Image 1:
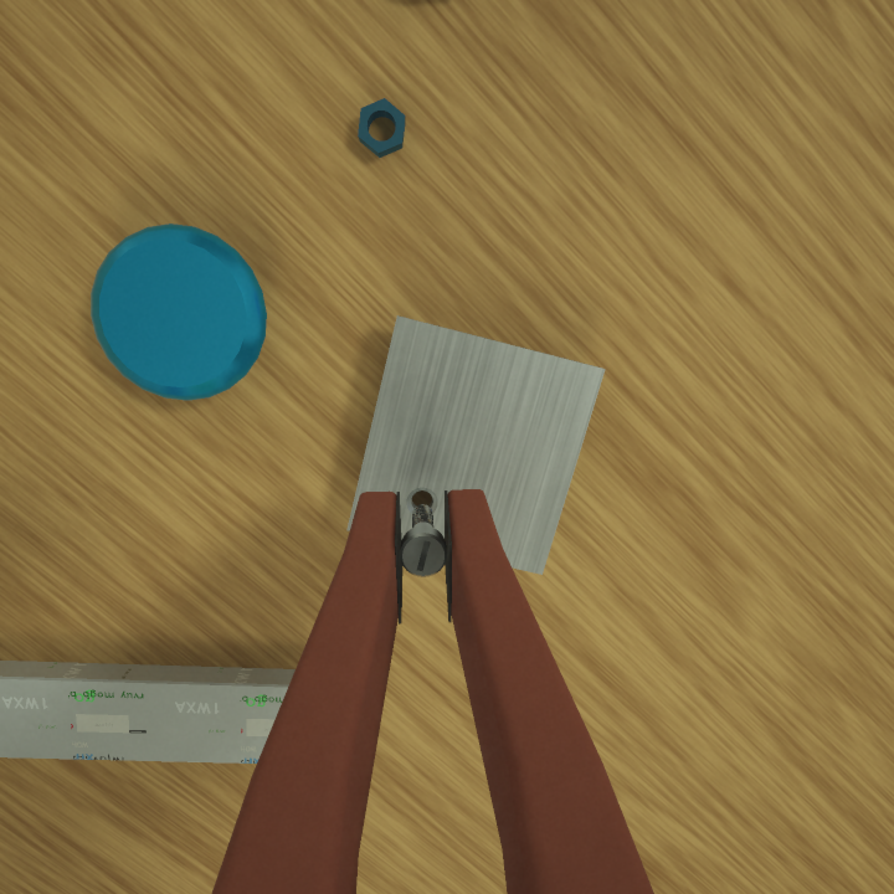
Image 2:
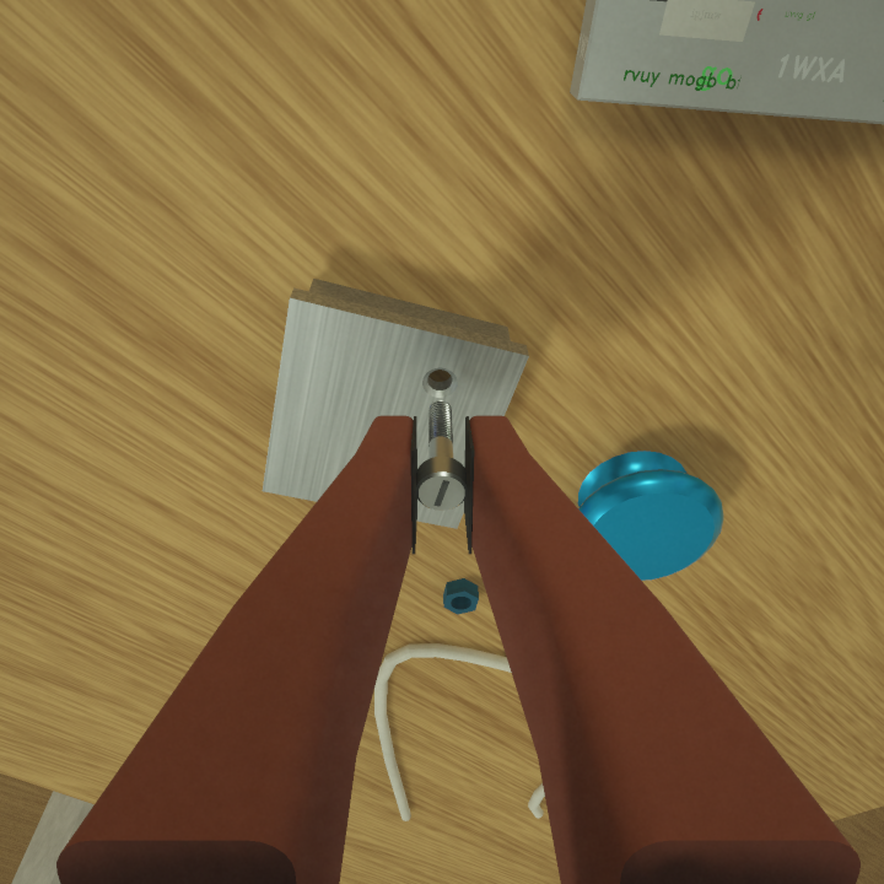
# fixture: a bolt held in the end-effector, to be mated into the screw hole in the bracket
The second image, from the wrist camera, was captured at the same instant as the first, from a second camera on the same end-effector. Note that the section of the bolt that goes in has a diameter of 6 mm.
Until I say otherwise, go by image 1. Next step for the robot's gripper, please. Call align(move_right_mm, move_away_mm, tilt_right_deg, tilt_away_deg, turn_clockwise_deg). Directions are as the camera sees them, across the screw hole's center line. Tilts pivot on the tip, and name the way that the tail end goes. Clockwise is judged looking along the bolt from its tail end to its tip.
align(0.0, 0.3, 0, 0, 0)
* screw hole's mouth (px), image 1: (422, 502)
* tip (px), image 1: (422, 513)
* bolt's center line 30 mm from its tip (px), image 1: (423, 552)
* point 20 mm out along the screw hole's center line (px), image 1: (422, 524)
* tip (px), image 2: (440, 408)
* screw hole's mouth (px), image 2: (440, 383)
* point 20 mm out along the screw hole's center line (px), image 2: (440, 426)
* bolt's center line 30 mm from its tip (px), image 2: (441, 486)
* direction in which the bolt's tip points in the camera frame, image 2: [0.00, -0.62, 0.79]
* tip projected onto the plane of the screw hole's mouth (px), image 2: (439, 384)
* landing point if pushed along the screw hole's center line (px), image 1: (422, 501)
